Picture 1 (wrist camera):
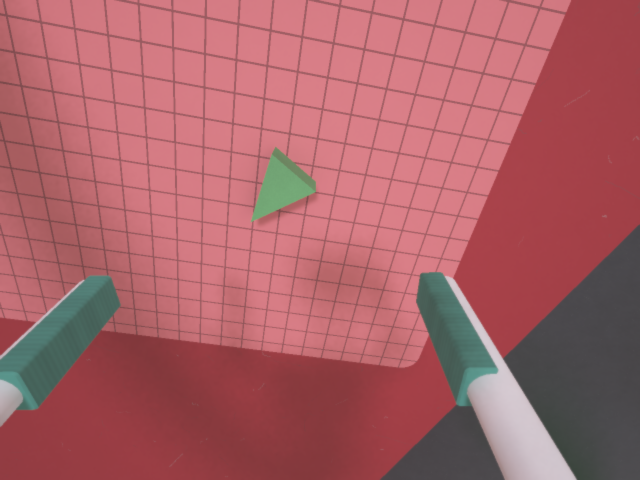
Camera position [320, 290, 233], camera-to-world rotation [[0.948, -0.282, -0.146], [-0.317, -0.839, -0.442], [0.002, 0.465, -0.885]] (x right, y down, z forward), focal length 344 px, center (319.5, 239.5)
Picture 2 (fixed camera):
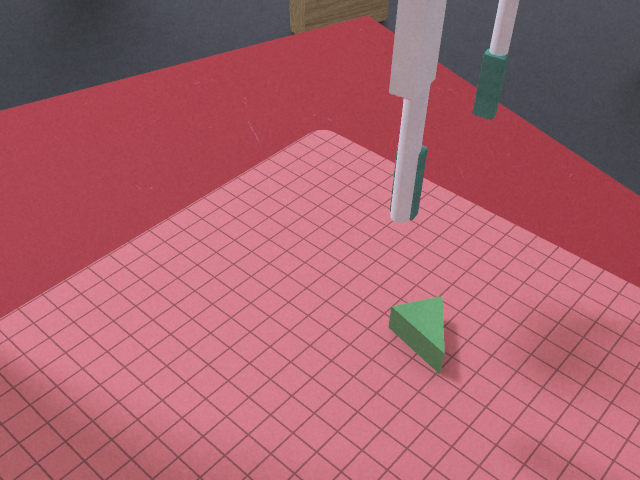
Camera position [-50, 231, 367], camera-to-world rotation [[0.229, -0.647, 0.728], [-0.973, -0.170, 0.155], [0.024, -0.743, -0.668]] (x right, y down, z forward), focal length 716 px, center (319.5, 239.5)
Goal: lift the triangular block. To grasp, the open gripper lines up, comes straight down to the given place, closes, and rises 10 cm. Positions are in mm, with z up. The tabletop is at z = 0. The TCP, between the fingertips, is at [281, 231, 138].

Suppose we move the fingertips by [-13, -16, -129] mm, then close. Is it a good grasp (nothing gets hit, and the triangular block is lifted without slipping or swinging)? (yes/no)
yes

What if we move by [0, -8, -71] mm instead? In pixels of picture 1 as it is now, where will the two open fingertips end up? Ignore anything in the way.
[195, 222] and [386, 220]

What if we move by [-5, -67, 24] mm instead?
[177, 475] and [455, 473]

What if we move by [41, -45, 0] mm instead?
[278, 355] and [547, 352]

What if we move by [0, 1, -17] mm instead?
[139, 263] and [405, 260]
